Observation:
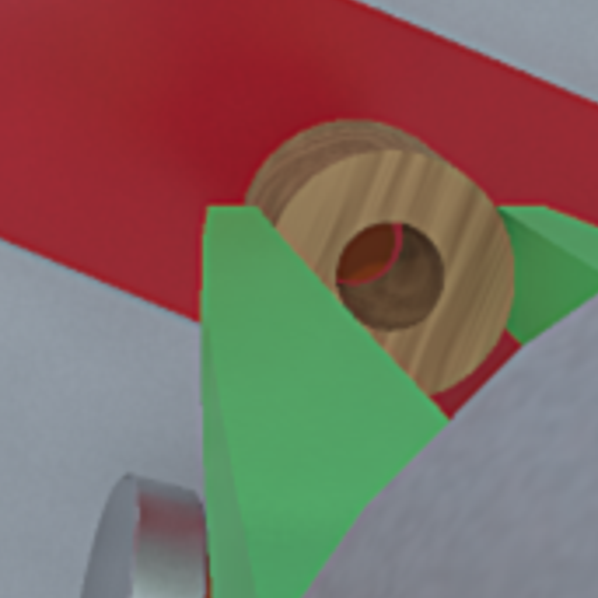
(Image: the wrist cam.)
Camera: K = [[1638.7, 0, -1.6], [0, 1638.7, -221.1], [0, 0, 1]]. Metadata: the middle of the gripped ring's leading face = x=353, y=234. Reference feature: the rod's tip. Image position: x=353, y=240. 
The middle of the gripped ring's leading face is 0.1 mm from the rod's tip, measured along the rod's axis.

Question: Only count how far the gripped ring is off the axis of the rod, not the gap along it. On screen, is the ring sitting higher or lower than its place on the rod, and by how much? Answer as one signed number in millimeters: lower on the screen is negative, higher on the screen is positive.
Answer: +1 mm
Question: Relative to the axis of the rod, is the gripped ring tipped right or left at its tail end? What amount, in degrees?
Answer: 0.0°
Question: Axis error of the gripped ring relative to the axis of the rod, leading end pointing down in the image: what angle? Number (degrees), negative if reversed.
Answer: 0.0
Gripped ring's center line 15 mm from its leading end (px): x=386, y=272
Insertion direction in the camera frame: [-0.02, 0.01, 1.00]
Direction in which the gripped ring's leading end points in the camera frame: [-0.02, 0.01, 1.00]
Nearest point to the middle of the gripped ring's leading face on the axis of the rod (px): x=353, y=240
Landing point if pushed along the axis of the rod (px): x=352, y=233
